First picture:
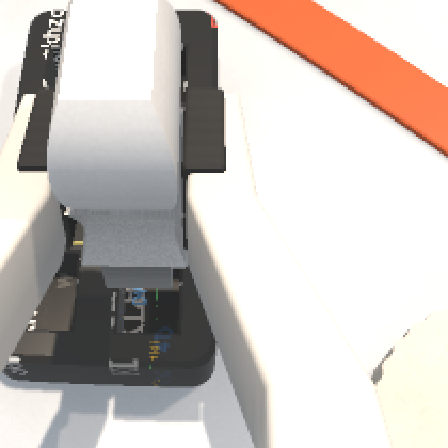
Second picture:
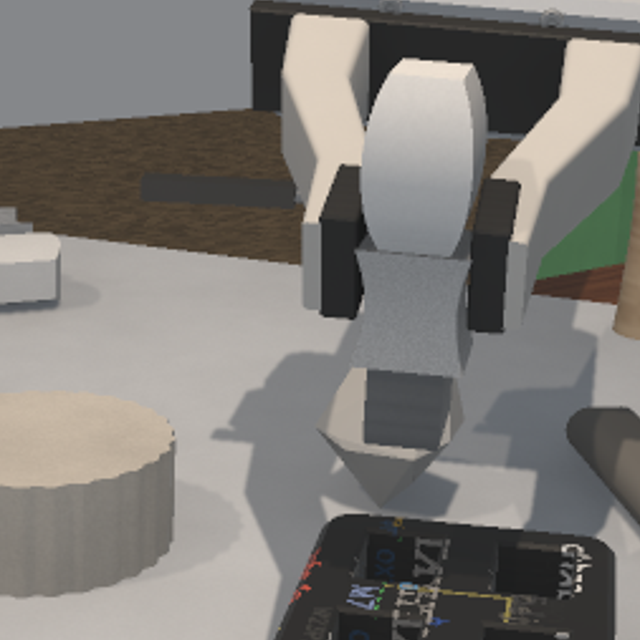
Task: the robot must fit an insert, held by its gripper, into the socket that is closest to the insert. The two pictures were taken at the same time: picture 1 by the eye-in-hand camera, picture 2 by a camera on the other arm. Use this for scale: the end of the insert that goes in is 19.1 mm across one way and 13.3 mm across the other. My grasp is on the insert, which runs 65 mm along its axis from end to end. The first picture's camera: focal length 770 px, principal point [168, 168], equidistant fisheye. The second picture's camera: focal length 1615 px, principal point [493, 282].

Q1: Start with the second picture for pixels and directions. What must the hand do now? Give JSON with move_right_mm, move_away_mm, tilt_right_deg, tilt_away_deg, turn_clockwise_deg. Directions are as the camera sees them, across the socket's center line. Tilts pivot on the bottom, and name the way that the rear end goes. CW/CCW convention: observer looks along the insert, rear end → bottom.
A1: {"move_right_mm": -0.1, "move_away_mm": 0.3, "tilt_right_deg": 0, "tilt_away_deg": 0, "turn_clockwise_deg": 0}

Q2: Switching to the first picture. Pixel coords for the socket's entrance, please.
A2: [149, 292]

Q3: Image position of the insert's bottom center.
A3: [142, 247]

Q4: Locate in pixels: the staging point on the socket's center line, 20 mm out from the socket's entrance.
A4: [144, 258]

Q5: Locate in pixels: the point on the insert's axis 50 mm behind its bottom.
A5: [119, 107]

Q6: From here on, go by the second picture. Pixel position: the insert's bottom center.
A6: [407, 429]

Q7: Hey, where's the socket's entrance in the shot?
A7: [398, 555]

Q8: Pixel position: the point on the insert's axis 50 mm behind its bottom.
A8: [426, 155]

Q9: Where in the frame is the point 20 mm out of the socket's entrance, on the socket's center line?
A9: [404, 454]

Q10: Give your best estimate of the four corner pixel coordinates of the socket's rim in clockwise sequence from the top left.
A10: [368, 529], [443, 536], [431, 583], [351, 575]

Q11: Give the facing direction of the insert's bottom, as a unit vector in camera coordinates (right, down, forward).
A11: [-0.08, 0.96, 0.27]

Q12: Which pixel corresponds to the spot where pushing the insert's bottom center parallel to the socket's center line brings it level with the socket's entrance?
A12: [399, 556]

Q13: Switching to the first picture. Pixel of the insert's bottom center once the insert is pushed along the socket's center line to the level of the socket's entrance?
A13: [148, 291]
